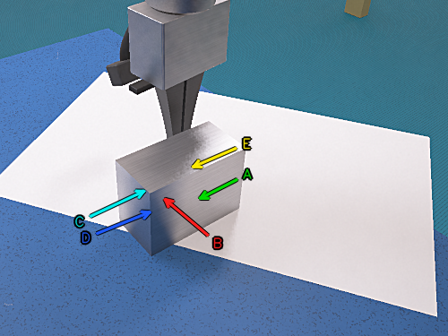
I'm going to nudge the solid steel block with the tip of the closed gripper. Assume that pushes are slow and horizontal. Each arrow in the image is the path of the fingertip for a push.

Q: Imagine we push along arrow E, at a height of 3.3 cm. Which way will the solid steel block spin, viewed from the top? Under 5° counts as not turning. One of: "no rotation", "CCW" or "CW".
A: CCW

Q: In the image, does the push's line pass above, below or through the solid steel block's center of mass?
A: Above it
